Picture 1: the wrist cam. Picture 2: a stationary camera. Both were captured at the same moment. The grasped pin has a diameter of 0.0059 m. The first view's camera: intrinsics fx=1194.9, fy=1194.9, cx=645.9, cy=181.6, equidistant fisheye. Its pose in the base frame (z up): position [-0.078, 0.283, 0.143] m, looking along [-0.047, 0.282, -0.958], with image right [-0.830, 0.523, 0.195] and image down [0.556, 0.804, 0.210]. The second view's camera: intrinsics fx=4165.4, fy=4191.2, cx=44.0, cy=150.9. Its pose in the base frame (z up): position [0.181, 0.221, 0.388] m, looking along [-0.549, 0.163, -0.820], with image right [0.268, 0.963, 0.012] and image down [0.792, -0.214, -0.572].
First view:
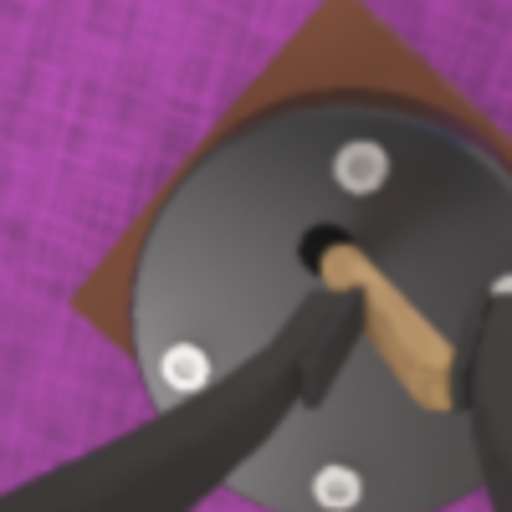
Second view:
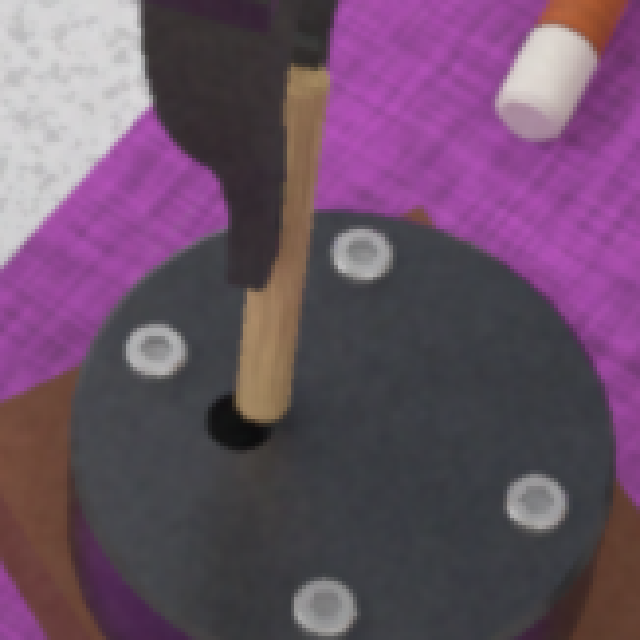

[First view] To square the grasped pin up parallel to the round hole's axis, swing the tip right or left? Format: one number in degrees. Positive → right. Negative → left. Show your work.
Tip at (343, 267)
30 mm back along its center line: (397, 331)
If it were straight, that would be at (330, 344)
The difference has a component of 63.1 px right
At about 9.19 px/mm, that's 63.1 / 9.19 = 6.9 mm
Its tail end leans asin(6.9 / 30) = 13° that way, so its tip points left
=> 13
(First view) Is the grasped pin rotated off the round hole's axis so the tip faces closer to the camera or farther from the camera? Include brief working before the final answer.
Tip at (343, 267)
30 mm back along its center line: (397, 331)
If it were straight, that would be at (330, 344)
The difference has a component of 23.4 px closer to the camera
At about 8.69 px/mm, that's 23.4 / 8.69 = 2.7 mm
Its tail end leans asin(2.7 / 30) = 5° that way, so its tip points farther from the camera
=> Farther
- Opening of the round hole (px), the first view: (326, 250)
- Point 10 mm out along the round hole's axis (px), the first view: (321, 272)
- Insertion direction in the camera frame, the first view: [-0.19, -0.21, 0.96]
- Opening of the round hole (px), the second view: (239, 421)
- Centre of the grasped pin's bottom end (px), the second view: (261, 401)
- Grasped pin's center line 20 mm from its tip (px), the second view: (278, 269)
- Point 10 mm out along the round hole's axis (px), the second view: (244, 374)
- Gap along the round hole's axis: 1.7 mm
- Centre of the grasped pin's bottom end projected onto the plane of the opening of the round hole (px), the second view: (261, 409)
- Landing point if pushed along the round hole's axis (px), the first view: (344, 263)
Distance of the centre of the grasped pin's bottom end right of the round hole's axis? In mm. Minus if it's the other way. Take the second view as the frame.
2.2
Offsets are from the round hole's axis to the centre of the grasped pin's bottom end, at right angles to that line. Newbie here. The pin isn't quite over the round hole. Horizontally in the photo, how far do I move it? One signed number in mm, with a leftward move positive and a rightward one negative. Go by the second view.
+2.2 mm
